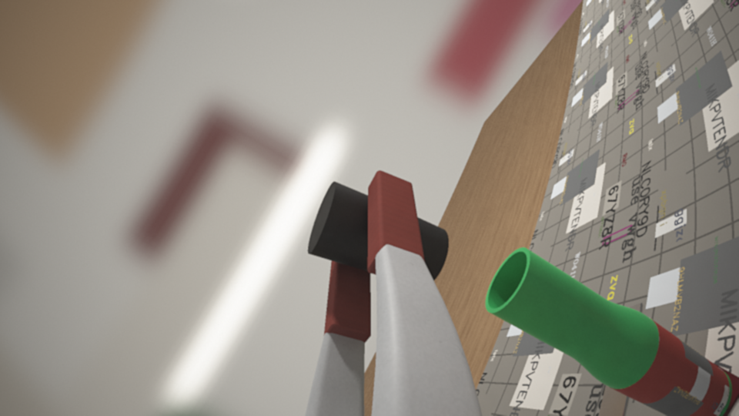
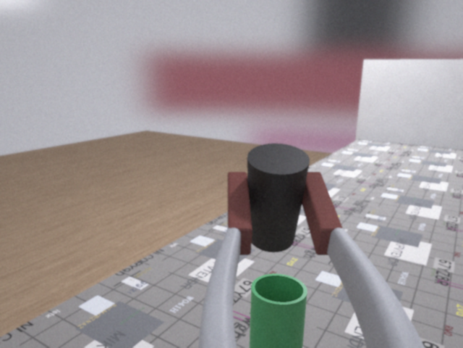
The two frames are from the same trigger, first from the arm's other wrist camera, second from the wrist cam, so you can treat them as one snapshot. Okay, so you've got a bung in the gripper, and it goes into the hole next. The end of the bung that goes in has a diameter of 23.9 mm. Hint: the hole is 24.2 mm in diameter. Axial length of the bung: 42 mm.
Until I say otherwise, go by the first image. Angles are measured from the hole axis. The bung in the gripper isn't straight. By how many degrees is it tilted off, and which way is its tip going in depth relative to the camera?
14.2°, tip away from the camera
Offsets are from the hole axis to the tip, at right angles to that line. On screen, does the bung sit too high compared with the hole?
No
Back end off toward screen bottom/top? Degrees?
Toward screen bottom, 9.5°
